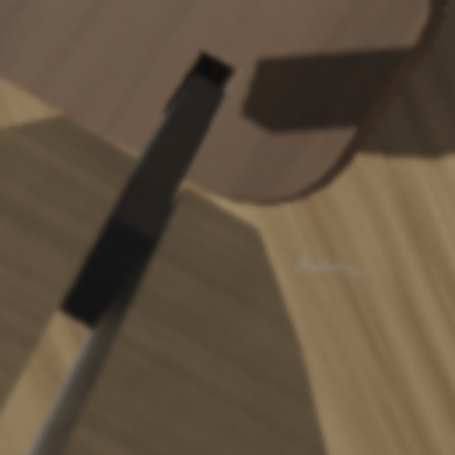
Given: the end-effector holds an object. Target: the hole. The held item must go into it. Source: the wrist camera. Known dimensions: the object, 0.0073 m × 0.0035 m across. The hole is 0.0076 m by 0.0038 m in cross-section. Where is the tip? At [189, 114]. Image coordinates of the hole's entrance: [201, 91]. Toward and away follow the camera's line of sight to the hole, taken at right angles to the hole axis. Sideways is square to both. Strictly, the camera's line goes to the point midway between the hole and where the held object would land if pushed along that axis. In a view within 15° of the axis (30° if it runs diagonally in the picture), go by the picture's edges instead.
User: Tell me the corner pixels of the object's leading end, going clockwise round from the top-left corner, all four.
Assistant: [194, 72], [226, 92], [183, 156], [151, 137]
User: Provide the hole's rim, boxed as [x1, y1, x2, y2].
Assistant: [164, 51, 237, 131]
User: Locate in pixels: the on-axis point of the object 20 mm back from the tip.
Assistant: [156, 173]
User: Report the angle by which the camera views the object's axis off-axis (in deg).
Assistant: 15
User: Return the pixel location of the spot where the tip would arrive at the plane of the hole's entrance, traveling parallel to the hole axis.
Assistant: [201, 91]
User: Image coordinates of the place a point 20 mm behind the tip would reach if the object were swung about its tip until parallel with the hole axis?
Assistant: [133, 221]
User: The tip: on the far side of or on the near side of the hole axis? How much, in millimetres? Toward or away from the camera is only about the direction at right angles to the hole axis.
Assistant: 0.0 mm
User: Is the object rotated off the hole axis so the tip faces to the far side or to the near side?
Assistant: Far side
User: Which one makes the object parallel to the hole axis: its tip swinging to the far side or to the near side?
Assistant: Near side
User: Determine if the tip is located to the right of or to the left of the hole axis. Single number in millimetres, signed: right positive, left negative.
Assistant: 0.0
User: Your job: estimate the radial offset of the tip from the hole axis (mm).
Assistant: 0.0
